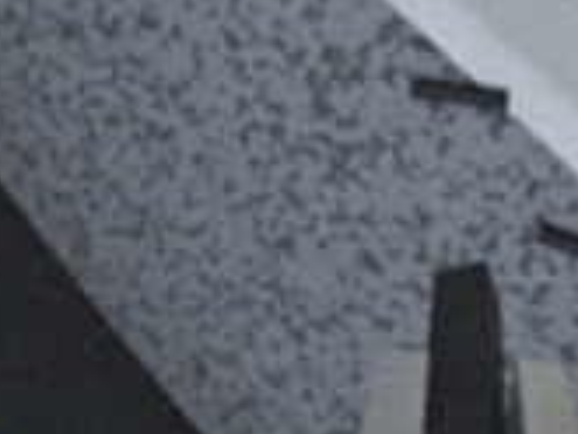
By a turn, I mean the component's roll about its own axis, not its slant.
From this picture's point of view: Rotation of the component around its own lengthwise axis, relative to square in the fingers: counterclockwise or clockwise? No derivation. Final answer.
Counterclockwise
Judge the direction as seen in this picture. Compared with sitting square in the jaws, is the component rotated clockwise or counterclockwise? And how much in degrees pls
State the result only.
23 deg counterclockwise
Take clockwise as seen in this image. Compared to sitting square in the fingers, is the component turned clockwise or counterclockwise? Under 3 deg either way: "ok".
Counterclockwise
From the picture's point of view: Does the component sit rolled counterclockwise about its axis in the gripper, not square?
Yes
